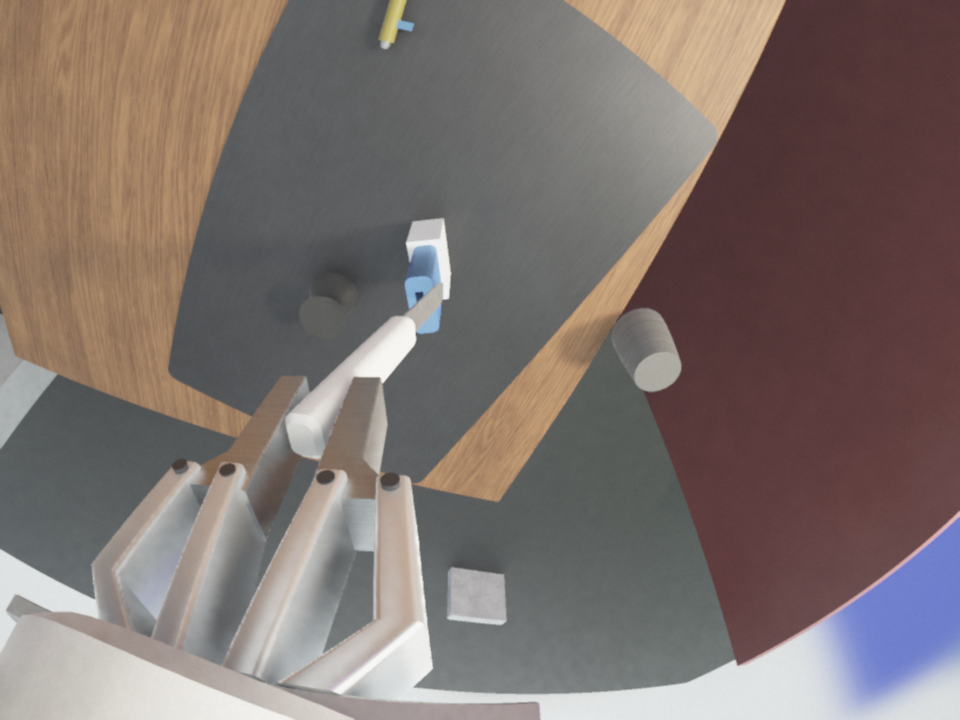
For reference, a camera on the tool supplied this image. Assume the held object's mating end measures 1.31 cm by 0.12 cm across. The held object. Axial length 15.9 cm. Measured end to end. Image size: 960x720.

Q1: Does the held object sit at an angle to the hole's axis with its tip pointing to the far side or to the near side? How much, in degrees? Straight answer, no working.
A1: Far side, 11°
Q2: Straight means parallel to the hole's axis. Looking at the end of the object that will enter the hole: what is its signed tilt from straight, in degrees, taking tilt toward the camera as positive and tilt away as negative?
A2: -11°
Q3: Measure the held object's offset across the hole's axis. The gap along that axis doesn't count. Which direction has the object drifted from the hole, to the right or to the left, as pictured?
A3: It has drifted to the right.
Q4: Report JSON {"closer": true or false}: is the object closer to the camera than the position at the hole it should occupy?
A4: {"closer": true}
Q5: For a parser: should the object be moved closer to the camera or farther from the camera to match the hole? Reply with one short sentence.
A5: It should be moved farther from the camera.
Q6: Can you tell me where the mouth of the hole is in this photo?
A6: (421, 304)
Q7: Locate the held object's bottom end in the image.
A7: (443, 289)
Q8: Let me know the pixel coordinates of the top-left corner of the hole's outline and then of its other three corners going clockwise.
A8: (414, 292), (423, 291), (427, 315), (419, 316)
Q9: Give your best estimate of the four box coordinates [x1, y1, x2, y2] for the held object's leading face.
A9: [442, 282, 443, 296]
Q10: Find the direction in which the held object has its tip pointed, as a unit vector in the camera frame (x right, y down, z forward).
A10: [0.19, -0.40, 0.89]
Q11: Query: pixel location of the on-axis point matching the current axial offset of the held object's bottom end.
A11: (420, 305)
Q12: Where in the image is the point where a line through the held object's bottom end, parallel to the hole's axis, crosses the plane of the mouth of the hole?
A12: (443, 288)
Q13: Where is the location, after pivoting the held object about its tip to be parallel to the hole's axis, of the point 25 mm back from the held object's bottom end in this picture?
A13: (440, 312)
